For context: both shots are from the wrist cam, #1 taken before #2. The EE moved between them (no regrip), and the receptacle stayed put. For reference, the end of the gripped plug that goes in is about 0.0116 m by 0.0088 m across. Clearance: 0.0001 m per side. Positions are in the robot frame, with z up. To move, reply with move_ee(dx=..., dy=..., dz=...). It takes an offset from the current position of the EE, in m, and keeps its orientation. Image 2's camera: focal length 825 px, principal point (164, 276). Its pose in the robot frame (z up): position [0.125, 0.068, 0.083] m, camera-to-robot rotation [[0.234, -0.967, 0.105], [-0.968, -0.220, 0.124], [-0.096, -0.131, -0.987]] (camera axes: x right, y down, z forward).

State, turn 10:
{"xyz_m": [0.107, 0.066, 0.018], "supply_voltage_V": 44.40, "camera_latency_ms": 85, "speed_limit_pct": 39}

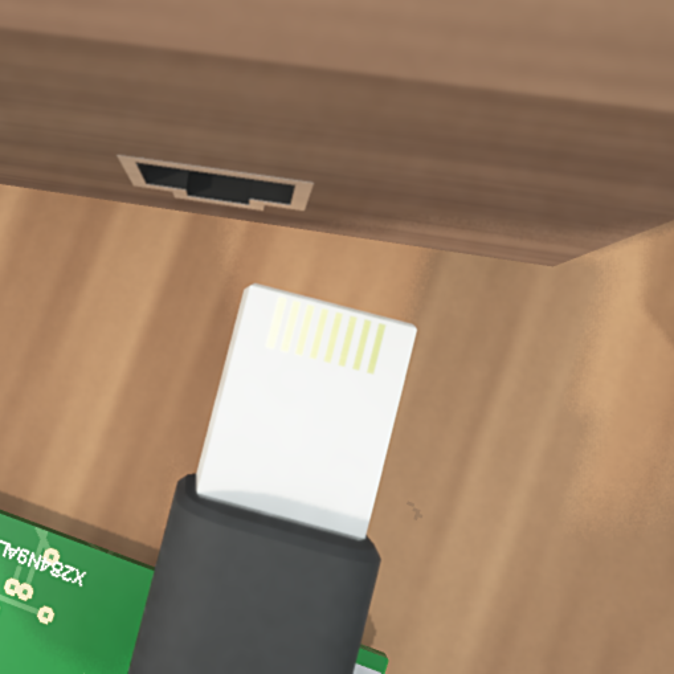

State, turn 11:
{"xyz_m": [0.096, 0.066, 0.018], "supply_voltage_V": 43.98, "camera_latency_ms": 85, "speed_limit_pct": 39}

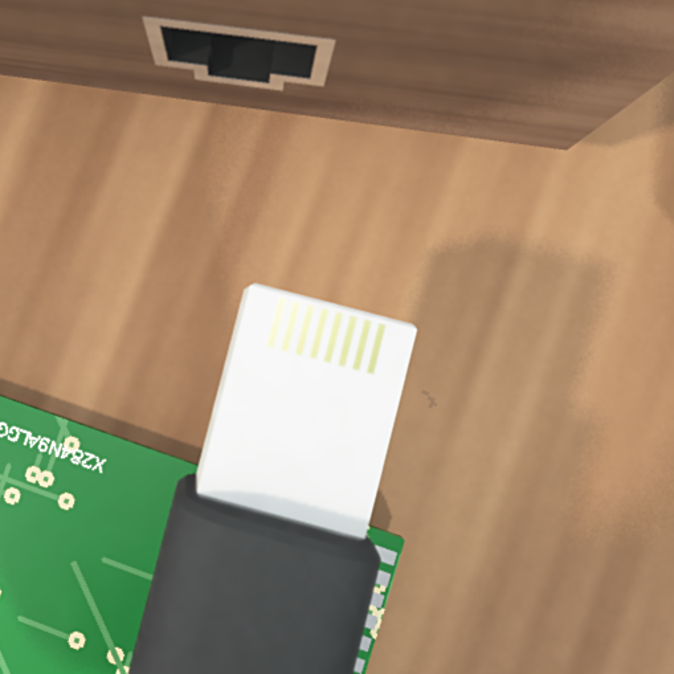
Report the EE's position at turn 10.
[0.107, 0.066, 0.018]
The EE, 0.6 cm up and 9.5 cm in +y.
move_ee(dx=0.000, dy=0.095, dz=0.006)
